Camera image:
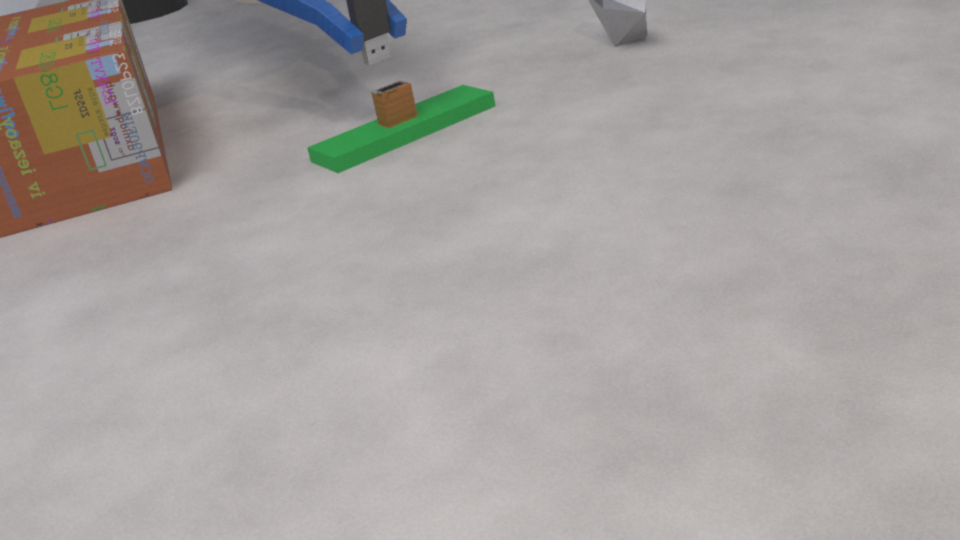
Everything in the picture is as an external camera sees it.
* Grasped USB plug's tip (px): [377, 60]
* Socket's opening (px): [390, 87]
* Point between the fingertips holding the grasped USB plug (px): [379, 36]
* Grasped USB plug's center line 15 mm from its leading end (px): [371, 28]
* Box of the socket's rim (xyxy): [376, 82, 404, 92]
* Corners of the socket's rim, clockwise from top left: [376, 90], [399, 82], [404, 83], [382, 92]
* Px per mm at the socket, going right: 2.2
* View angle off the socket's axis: 74 deg
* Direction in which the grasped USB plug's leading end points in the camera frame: [0.12, 0.83, 0.55]
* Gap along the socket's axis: 12.9 mm
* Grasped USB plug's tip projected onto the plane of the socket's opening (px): [383, 87]
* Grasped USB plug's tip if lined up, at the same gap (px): [385, 59]
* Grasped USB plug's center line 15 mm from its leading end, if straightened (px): [370, 27]
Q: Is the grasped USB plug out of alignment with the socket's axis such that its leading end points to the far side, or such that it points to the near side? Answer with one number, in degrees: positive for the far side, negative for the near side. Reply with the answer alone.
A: 5
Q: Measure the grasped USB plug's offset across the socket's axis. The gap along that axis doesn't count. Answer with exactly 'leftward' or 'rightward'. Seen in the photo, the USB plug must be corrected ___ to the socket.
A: rightward
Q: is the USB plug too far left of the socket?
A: yes
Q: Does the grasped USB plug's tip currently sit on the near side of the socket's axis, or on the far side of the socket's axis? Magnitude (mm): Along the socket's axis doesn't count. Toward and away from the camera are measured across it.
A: 1.0 mm to the far side
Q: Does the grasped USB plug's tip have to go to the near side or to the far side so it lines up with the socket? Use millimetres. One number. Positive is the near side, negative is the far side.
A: 1.0
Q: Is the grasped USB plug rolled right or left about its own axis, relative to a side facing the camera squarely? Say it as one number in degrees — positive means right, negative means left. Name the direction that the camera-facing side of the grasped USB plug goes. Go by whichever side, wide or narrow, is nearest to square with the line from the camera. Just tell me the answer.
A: 31
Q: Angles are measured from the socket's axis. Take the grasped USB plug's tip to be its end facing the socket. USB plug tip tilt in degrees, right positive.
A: -2
